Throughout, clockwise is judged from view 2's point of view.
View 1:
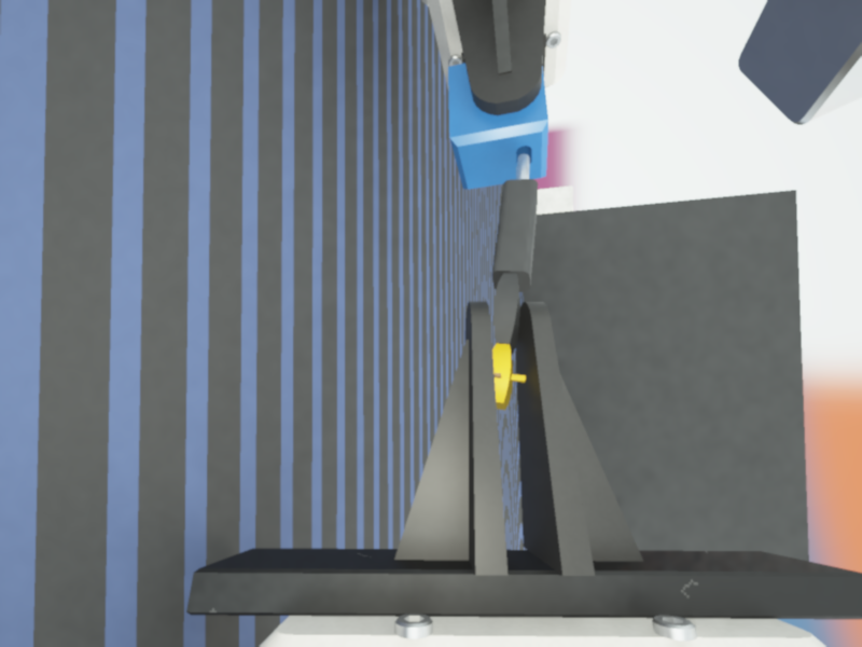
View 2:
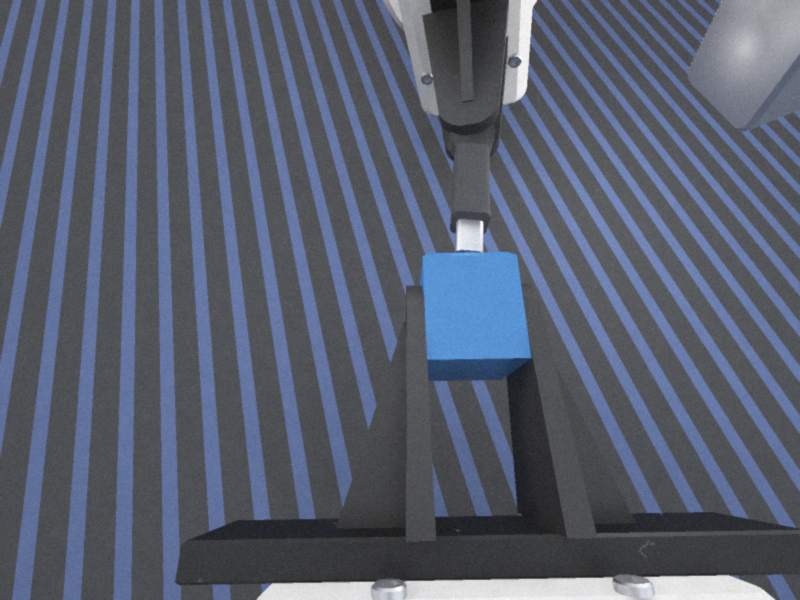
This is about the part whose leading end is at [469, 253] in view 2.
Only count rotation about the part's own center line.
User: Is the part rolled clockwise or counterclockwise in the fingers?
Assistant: clockwise
